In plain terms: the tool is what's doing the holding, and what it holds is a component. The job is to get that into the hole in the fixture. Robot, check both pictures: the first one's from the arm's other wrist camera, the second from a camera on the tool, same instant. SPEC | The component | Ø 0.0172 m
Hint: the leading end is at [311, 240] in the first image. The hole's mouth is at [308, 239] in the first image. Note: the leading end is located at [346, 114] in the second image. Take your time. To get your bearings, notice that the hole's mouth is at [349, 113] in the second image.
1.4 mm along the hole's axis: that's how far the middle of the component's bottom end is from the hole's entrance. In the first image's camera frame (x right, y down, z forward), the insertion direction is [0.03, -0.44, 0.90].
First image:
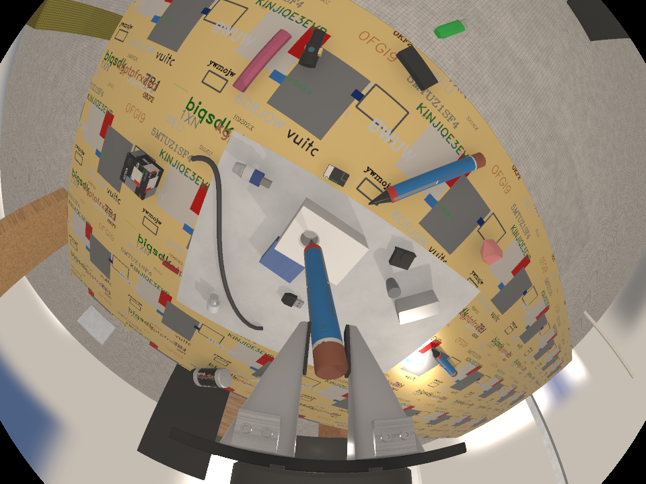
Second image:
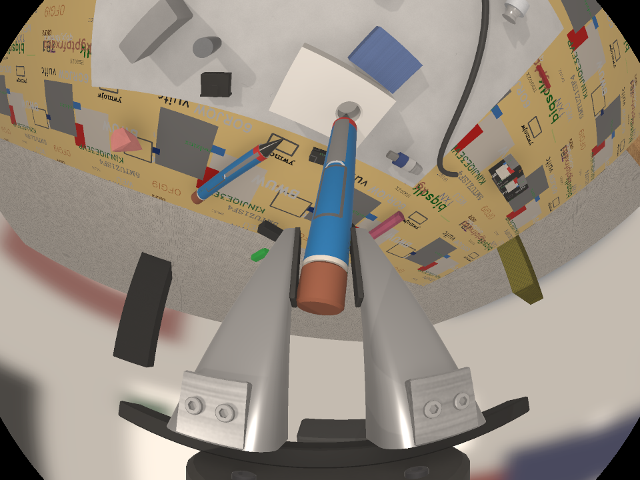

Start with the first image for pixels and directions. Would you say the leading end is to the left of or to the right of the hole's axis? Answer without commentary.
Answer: right
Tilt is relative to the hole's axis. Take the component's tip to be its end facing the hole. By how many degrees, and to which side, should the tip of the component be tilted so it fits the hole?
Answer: 8.0° to the right
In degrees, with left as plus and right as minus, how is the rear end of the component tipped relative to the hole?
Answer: -8.0°
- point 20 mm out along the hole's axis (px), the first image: [307, 248]
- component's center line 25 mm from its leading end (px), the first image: [313, 252]
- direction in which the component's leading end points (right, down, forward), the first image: [-0.11, -0.45, 0.89]
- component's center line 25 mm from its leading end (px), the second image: [344, 128]
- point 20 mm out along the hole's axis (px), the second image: [352, 124]
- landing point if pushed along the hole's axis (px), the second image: [346, 113]
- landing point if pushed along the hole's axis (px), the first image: [311, 239]
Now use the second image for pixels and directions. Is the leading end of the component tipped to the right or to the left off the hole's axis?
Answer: right
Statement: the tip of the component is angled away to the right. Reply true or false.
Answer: true
